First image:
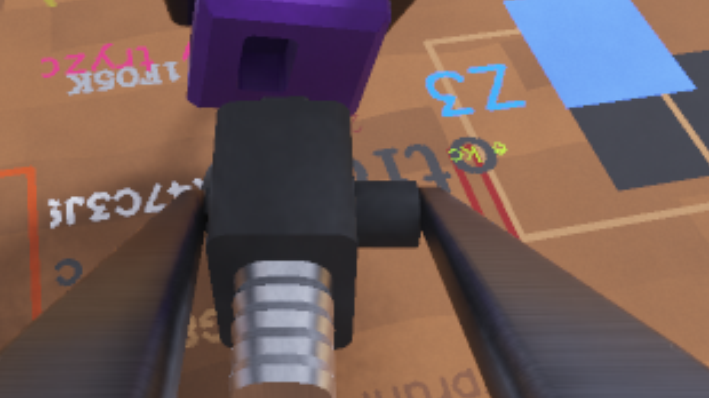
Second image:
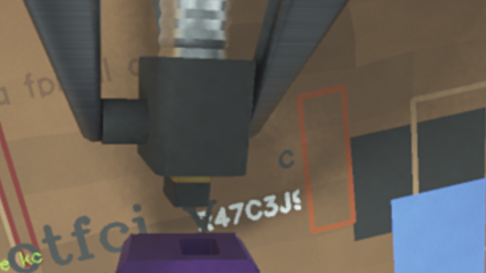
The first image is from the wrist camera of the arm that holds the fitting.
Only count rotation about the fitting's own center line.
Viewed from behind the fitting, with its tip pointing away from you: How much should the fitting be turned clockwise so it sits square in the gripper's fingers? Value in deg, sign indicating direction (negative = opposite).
1.5
